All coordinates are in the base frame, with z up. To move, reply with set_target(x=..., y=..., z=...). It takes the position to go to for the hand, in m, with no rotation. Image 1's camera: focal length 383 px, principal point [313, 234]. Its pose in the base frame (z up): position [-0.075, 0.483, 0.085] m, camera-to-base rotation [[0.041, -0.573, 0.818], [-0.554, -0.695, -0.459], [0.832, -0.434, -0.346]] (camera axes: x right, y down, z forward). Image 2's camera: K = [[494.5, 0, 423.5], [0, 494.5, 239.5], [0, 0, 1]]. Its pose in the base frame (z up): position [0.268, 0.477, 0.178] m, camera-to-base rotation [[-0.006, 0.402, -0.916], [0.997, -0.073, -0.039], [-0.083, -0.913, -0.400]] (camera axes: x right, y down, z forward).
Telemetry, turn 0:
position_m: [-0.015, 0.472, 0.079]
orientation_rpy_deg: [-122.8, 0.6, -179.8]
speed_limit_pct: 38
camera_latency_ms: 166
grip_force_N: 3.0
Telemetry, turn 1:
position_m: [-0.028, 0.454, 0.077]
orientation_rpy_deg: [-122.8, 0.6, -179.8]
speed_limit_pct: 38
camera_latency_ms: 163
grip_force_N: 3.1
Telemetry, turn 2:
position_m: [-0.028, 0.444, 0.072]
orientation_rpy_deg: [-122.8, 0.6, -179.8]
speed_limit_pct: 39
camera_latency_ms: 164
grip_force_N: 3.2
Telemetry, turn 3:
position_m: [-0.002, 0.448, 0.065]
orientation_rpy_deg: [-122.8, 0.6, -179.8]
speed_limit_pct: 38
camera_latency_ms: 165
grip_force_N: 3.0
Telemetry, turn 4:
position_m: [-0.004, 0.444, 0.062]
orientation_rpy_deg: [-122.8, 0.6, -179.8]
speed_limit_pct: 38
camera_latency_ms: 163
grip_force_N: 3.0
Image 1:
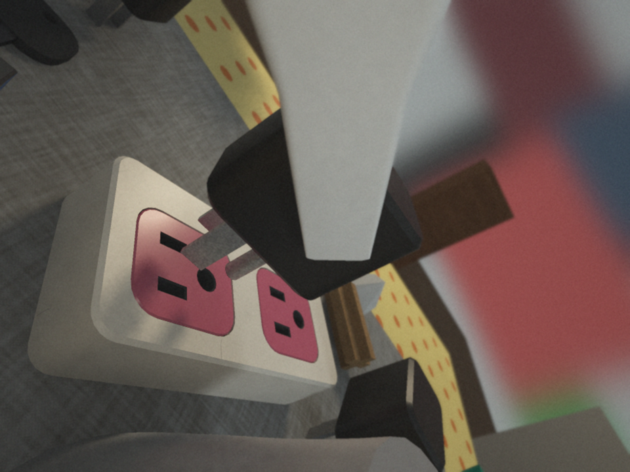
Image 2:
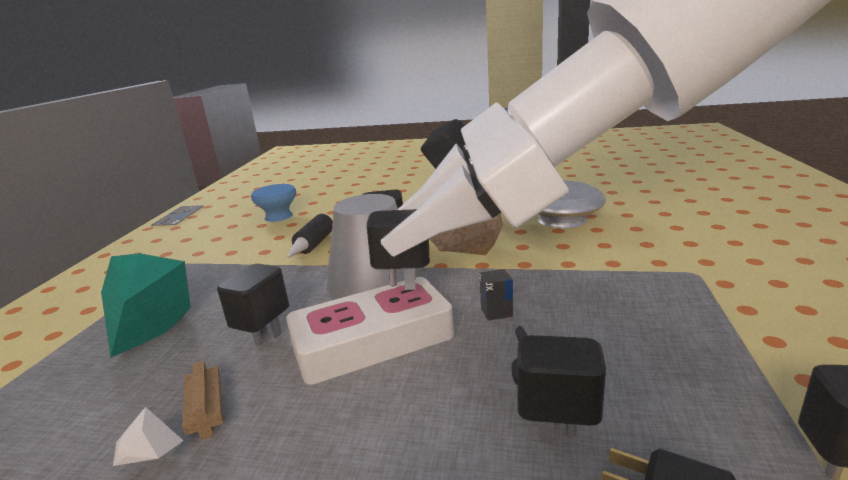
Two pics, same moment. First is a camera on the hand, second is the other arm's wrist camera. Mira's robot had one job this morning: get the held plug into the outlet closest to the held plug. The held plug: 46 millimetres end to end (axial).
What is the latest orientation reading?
[-122.8, 0.6, -179.8]
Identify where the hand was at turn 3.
[-0.002, 0.448, 0.065]
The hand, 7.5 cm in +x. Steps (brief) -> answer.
Now at [-0.004, 0.444, 0.062]
Move by [0.075, 0.000, 0.000]
x: -0.004 + 0.075 = 0.071
y: 0.444 + 0.000 = 0.444
z: 0.062 + 0.000 = 0.062
Answer: set_target(x=0.071, y=0.444, z=0.062)
